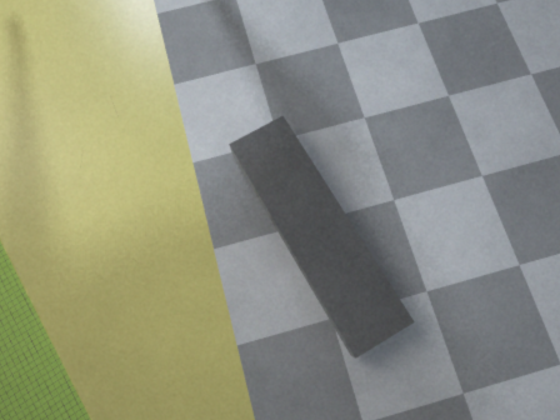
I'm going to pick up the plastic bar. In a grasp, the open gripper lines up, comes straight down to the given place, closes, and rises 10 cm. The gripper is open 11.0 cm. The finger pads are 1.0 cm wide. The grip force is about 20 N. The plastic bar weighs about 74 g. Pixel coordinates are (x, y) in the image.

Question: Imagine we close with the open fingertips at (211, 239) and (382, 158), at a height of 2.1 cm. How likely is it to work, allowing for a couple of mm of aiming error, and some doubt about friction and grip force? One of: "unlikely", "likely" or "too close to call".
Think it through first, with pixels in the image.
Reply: Way in: clear.
Between the pads: nothing. They close 0.5 cm short of it.
Answer: unlikely
